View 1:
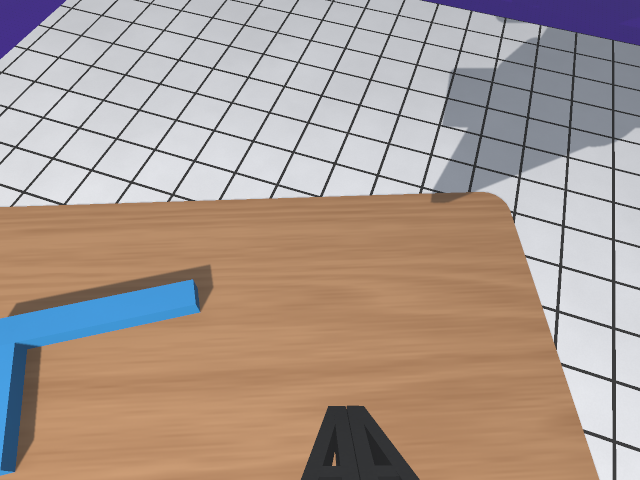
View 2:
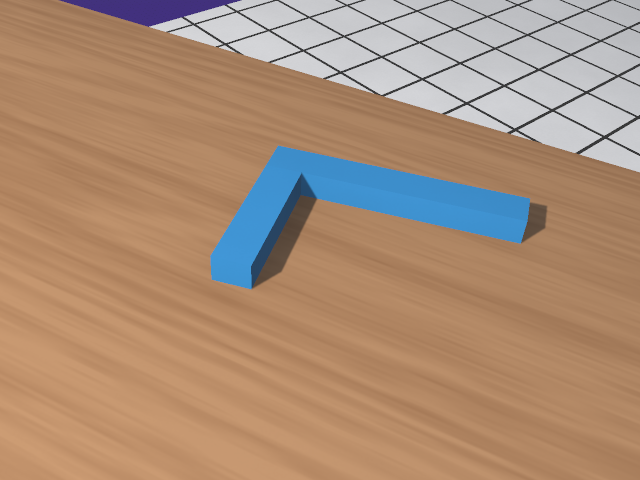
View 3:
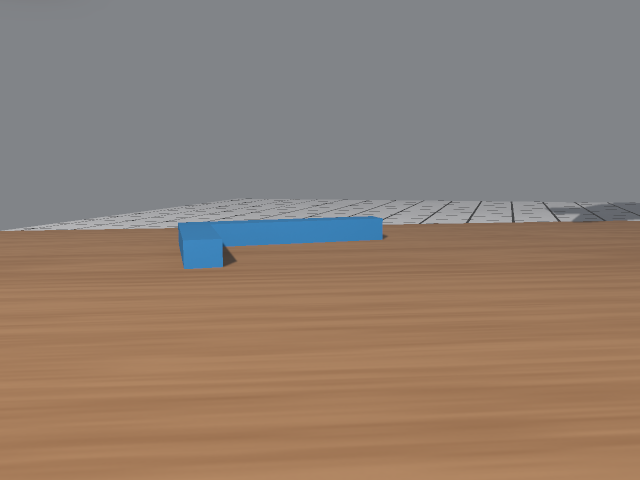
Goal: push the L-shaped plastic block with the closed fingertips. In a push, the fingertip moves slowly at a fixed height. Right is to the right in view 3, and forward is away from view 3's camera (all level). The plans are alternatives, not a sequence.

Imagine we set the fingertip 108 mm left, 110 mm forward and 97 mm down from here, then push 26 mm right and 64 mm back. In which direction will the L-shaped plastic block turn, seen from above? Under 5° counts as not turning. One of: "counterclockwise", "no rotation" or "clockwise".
clockwise

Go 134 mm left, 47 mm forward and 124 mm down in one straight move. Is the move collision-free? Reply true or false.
false

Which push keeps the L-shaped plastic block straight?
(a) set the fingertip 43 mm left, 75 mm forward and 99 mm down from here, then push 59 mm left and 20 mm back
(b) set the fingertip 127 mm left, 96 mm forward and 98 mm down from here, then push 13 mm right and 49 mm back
(a)

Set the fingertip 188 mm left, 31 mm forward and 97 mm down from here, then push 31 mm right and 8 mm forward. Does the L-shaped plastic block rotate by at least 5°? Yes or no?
No

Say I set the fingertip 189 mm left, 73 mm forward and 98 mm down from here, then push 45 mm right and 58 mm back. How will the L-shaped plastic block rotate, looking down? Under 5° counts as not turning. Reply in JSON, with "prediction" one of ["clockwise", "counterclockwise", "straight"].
{"prediction": "counterclockwise"}

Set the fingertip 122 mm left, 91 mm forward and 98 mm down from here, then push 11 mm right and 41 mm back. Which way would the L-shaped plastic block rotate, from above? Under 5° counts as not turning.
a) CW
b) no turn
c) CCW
a

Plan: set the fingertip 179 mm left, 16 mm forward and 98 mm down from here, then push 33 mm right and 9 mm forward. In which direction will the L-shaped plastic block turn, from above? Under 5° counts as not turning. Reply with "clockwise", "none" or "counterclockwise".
counterclockwise

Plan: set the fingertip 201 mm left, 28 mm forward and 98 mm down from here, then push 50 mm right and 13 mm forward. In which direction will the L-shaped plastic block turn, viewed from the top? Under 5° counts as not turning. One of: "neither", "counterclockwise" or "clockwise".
neither

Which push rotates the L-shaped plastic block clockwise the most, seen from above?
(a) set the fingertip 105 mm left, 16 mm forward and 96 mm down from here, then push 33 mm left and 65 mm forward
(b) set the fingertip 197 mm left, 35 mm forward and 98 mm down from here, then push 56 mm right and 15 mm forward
(b)

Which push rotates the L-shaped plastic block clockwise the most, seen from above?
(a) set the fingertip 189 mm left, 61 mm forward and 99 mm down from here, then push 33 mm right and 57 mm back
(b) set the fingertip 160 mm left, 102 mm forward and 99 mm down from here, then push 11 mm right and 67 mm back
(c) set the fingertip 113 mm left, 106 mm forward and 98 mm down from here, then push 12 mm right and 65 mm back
(c)
